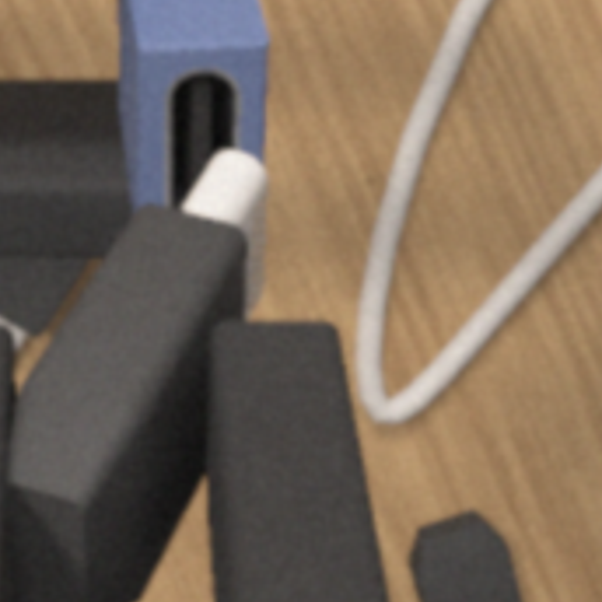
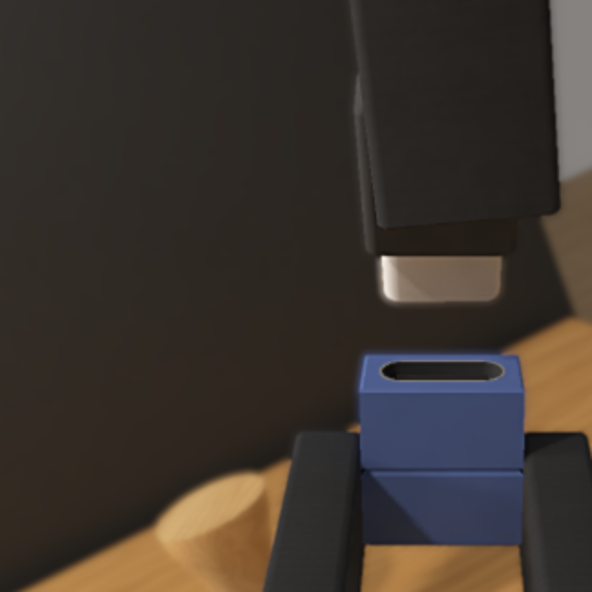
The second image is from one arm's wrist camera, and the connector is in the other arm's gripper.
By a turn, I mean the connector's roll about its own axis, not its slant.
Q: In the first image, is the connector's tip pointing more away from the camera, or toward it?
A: away
